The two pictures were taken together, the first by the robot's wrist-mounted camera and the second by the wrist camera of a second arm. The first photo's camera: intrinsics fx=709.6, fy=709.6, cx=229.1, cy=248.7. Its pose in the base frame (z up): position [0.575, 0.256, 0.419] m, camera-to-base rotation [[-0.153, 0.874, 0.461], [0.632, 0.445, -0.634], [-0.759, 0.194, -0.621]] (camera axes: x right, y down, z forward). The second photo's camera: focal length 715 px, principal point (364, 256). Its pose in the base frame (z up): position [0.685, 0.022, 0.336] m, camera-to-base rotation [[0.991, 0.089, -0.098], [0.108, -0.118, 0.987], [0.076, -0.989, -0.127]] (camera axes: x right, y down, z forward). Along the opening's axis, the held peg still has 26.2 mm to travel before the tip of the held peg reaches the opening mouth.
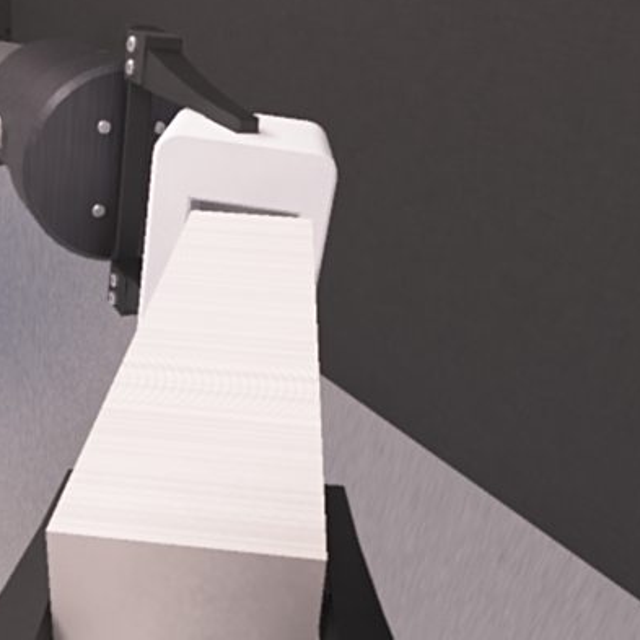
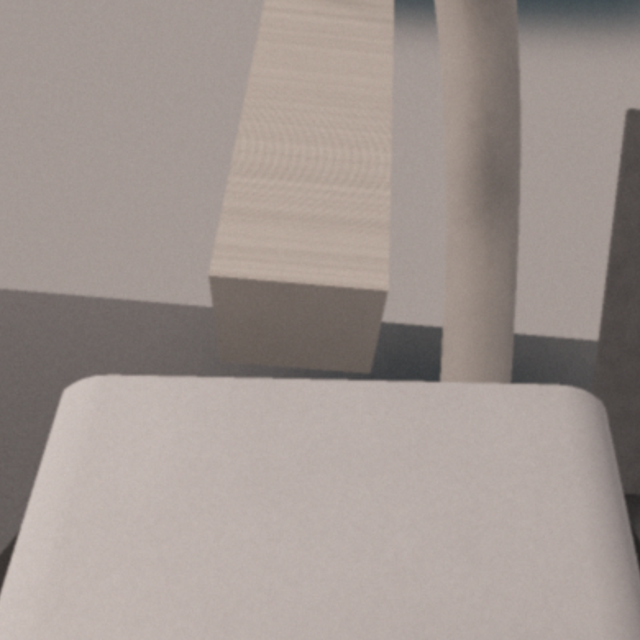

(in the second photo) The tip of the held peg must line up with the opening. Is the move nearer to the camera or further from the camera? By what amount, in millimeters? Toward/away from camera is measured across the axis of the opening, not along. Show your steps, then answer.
The second photo: tip at (297, 329), opening at (331, 462)
The first photo: tip at (248, 270), opening at (237, 258)
Let g be the gap along the axis, d the offset away from the second photo's camera, and s the offset to the right in the second photo
s ≈ -7.2 mm
In the second photo it looks 23.0 mm out along the axis: 0.93 g - 0.38 d - 0.01 s = 23.0
In the first photo it looks 3.1 mm across the axis (right is positive): 1.0 d + 0.08 s = 3.1
Solving: g = 26.2 mm, d = 3.7 mm
Answer: nearer, 3.7 mm

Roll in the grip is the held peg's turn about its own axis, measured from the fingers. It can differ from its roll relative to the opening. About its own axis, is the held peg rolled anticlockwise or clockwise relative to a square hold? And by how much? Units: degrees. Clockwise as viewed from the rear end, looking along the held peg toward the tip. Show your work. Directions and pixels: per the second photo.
Across its tip, its midline runs from (214, 322) to (378, 335)
Square in the fingers, that would run from (214, 322) to (378, 335)
So it's rolled about 0°
Answer: 0°

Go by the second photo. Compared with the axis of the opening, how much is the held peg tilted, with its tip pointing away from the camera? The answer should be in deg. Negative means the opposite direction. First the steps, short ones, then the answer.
Tip at (297, 329)
50 mm back along its center line: (317, 136)
If it were straight, that would be at (313, 140)
The difference has a component of 4.6 px nearer to the camera
At about 3.33 px/mm, that's 4.6 / 3.33 = 1.4 mm
Its rear end leans asin(1.4 / 50) = 2° that way, so its tip points further from the camera
Answer: 2

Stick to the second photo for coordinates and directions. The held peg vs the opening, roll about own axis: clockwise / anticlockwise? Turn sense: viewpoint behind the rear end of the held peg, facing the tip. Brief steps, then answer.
Across its tip, its midline runs from (214, 322) to (378, 335)
Matched to the opening, that would run from (215, 326) to (378, 332)
So it's rolled about 5° anticlockwise
Answer: anticlockwise

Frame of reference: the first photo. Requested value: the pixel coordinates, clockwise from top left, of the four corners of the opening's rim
(190, 200), (299, 215), (282, 313), (179, 298)

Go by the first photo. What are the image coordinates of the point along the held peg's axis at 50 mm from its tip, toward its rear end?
(229, 374)

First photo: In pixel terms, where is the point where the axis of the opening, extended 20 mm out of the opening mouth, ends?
(233, 285)

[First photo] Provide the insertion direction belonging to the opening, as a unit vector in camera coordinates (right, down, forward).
[0.07, -0.35, 0.93]

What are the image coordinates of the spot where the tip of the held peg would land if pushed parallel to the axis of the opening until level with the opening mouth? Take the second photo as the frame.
(284, 469)

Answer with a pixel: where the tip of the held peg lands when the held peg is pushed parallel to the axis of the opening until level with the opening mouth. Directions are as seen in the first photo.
(251, 235)

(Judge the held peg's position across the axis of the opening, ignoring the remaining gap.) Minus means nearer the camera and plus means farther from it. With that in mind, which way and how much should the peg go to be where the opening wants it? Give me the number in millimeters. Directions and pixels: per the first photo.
+7.5 mm
